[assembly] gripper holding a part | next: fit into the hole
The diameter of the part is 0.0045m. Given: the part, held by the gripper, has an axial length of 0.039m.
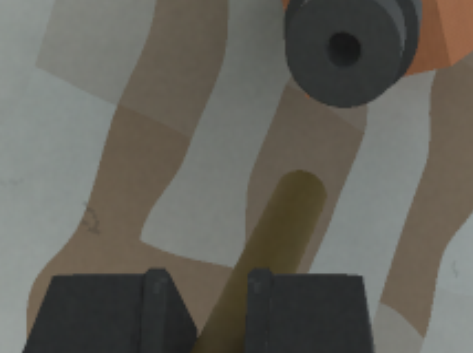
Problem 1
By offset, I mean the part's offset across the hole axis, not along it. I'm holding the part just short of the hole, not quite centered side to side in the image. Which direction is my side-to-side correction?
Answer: Leftward.
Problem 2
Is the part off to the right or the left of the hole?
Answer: It's off to the right.
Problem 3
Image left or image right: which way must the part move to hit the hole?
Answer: Image left
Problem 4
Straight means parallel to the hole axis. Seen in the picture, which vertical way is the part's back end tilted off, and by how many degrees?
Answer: Down, 8°
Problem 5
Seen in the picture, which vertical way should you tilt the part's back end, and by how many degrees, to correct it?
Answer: Up, 8°
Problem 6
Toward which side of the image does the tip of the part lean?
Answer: Right
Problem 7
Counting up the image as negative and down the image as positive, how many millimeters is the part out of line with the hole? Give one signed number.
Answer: +0.6 mm
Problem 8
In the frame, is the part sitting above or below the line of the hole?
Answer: Below
